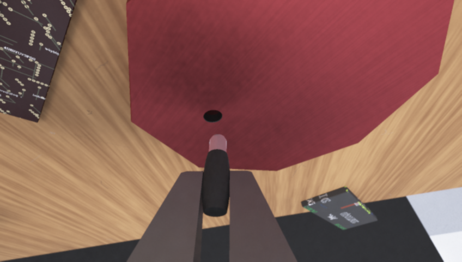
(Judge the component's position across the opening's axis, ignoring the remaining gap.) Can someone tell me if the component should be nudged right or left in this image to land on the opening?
It should be nudged left.
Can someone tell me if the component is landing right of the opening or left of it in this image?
It's landing right of it.
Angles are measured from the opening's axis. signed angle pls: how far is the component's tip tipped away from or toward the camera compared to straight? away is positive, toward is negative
+4°
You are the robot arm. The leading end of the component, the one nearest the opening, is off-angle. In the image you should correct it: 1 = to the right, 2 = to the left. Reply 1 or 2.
2
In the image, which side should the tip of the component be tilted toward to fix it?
Left
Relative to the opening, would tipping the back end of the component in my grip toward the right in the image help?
Yes
